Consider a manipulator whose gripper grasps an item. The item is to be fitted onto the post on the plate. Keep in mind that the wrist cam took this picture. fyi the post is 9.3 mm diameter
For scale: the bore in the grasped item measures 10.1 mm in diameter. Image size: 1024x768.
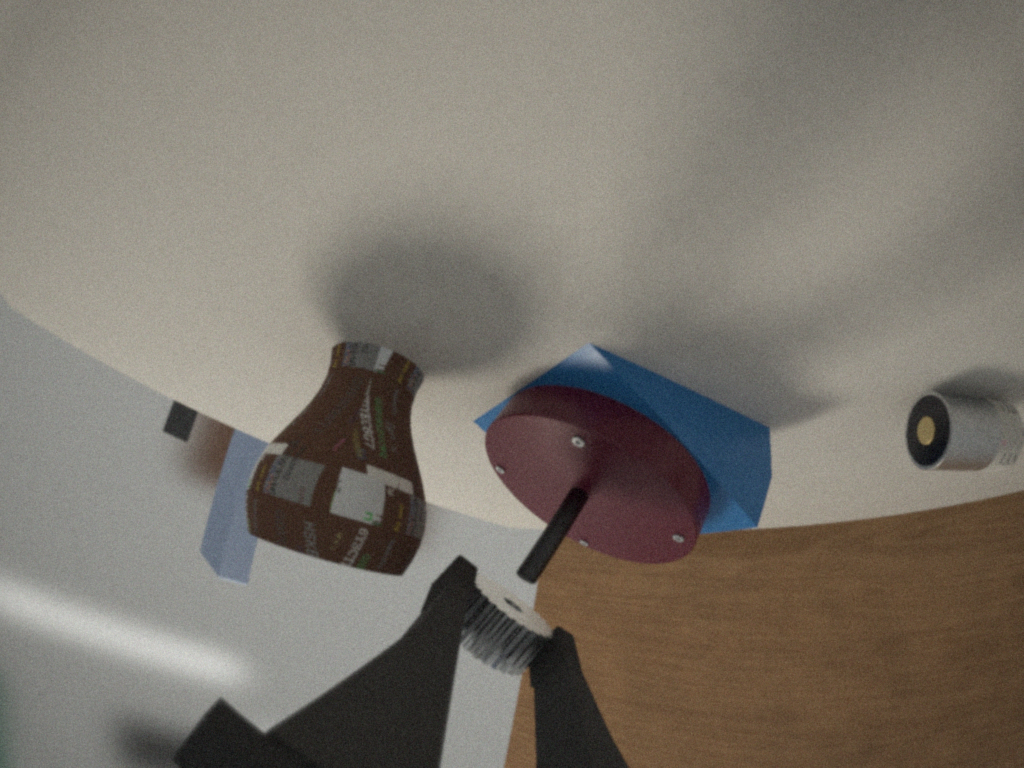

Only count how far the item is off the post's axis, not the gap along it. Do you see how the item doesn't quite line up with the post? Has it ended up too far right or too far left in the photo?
It's ended up too far right.
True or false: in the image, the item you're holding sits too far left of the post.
False
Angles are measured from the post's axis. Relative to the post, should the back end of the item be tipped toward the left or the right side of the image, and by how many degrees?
Toward the right side, 5 degrees
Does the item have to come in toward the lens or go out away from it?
in
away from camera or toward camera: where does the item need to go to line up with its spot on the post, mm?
toward camera, 11 mm
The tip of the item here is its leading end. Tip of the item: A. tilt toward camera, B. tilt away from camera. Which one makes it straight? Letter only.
B
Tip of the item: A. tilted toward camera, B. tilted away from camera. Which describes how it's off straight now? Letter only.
A
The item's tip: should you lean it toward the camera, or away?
away
